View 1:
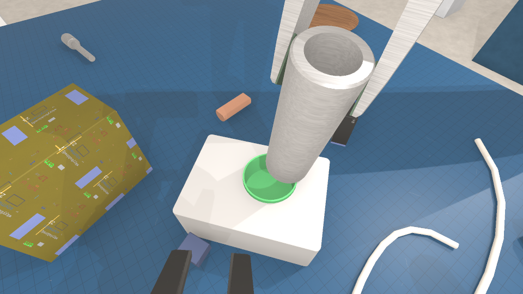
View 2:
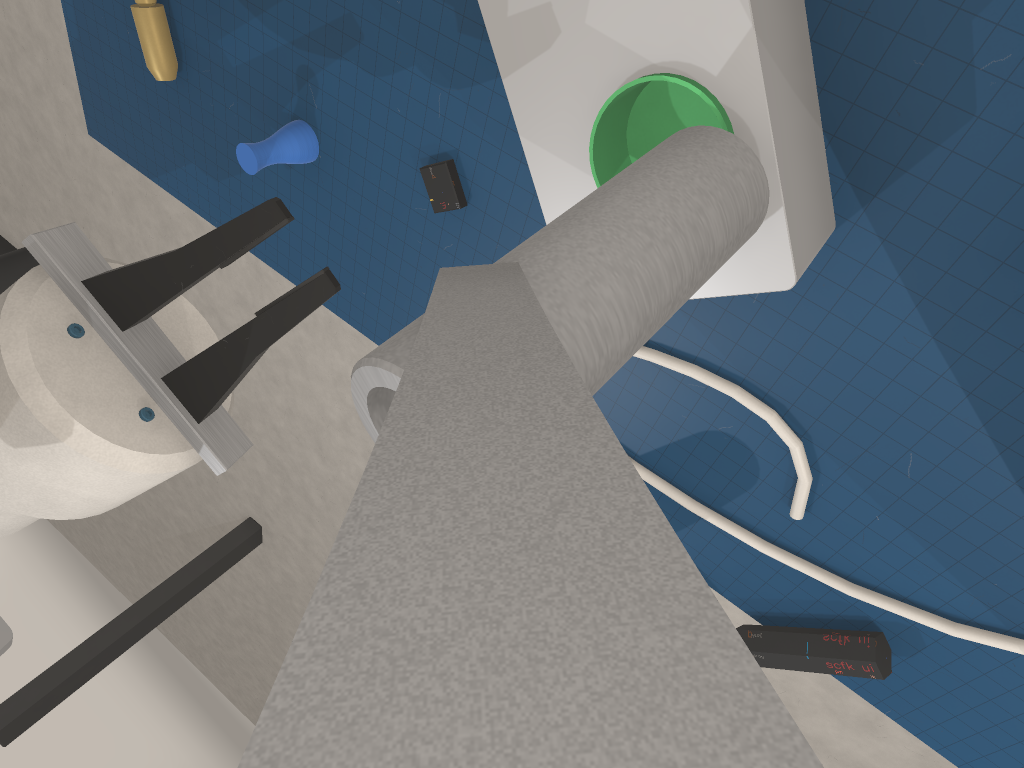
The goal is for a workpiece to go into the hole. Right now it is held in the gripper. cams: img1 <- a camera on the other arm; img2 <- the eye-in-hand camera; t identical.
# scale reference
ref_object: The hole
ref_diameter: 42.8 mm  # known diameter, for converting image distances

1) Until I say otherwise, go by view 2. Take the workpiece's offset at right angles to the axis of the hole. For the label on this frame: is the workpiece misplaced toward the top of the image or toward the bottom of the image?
Bottom
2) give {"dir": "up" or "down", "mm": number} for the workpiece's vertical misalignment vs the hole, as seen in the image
{"dir": "down", "mm": 5}
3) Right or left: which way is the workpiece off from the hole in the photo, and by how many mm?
Right, 18 mm
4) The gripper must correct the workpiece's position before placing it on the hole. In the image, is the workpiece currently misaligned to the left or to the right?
To the right
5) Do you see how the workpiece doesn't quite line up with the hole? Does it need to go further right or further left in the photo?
It needs to go further left.
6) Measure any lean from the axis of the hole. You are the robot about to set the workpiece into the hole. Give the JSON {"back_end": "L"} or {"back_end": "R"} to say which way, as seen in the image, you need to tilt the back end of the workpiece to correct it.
{"back_end": "R"}
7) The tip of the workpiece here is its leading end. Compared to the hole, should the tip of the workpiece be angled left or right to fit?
Left.
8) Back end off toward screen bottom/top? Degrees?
Toward screen bottom, 8.5°
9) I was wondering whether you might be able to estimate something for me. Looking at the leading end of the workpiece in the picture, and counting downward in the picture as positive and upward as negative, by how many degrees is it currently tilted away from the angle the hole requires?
-8.5°
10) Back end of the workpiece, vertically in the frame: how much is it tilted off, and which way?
8.5°, down
